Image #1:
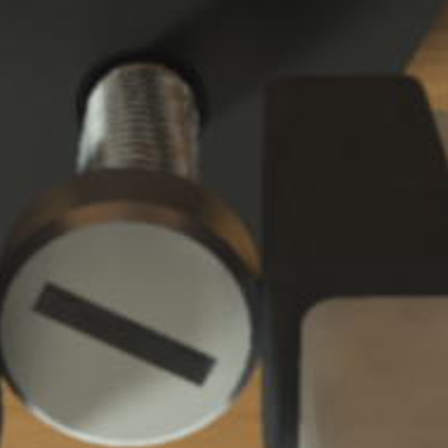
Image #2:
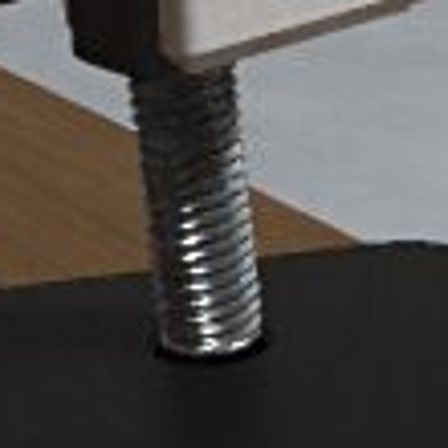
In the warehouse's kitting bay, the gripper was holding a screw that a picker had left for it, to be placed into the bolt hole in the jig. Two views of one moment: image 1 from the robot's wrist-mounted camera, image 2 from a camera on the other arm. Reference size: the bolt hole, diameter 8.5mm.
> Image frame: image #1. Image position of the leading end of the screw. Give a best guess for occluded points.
(142, 111)

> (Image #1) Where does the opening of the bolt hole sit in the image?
(142, 107)

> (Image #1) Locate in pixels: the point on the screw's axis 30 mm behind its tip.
(126, 319)

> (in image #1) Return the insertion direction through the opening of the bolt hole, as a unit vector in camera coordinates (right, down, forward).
[0.01, -0.41, 0.91]

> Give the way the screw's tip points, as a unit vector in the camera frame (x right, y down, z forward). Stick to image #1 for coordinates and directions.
[0.02, -0.34, 0.94]

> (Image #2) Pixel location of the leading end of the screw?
(211, 334)

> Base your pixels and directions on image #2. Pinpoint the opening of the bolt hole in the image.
(209, 339)

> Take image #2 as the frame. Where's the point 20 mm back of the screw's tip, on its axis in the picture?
(182, 88)

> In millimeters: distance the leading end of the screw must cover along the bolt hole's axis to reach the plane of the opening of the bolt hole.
0.4 mm

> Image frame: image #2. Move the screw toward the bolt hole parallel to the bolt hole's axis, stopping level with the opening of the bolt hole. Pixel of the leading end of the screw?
(211, 339)

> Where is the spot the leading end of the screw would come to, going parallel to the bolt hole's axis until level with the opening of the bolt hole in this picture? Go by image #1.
(142, 109)

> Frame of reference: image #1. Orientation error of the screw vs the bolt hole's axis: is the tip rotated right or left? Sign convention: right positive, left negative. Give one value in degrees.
0.5

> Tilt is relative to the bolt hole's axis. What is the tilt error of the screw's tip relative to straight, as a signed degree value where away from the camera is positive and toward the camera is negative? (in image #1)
+3.8°

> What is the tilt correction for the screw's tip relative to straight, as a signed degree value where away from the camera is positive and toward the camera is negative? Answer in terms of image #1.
-3.8°

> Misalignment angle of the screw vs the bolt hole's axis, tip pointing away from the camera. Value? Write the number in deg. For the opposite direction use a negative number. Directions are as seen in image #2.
2.4

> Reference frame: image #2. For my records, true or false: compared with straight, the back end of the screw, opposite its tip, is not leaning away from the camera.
True
